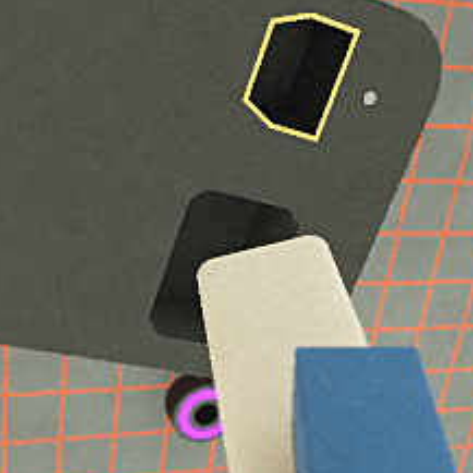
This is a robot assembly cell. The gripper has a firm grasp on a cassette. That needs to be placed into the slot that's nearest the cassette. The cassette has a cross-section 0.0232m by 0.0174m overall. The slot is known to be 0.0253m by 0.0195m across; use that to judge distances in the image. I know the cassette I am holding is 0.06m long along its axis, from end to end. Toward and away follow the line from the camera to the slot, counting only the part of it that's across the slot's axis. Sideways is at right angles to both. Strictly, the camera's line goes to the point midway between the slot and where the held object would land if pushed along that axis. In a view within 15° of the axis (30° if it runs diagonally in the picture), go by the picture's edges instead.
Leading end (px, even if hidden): (275, 319)
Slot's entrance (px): (224, 273)
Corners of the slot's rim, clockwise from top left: (194, 185), (305, 213), (250, 351), (143, 333)
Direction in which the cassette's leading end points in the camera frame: [-0.13, -0.58, 0.81]
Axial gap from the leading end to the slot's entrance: 26.3 mm
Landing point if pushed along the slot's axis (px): (213, 241)
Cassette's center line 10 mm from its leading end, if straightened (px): (303, 354)
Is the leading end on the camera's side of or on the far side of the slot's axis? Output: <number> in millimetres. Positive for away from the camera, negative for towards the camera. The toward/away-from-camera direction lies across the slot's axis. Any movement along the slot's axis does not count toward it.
-5.8
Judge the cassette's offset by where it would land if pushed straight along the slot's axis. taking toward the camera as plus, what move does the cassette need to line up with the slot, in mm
-5.8 mm
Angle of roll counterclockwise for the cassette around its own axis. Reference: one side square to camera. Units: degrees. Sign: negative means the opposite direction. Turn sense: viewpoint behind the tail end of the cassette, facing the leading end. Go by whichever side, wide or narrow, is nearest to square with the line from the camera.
-2.3
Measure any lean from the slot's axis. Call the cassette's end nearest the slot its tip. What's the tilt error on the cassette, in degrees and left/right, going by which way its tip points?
11.7° right
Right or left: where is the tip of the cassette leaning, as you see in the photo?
right
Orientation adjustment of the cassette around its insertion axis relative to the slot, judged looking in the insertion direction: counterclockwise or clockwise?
clockwise
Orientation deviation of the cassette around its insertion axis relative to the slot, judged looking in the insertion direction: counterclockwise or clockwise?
counterclockwise
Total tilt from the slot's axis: 13.3°
